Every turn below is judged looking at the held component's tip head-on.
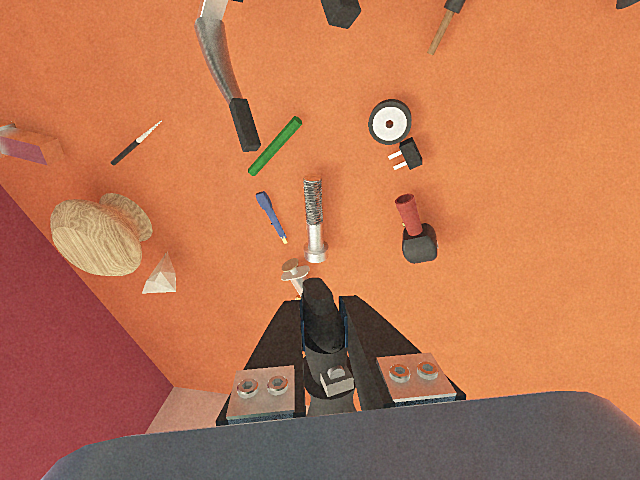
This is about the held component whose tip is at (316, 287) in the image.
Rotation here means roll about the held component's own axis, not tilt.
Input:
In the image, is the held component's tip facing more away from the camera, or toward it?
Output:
toward
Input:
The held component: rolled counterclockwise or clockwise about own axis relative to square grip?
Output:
counterclockwise
